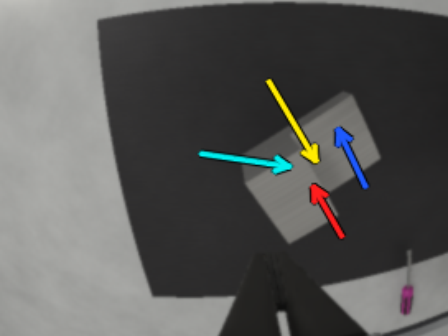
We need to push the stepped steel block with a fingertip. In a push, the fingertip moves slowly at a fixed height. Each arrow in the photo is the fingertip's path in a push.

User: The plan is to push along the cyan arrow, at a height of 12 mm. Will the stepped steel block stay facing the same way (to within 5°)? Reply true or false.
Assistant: true
